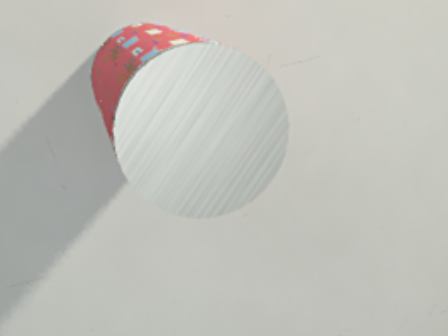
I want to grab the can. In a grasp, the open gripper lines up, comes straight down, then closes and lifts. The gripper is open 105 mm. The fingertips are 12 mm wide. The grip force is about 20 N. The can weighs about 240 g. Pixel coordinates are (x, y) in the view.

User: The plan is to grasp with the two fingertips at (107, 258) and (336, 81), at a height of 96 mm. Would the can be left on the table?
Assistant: Yes.
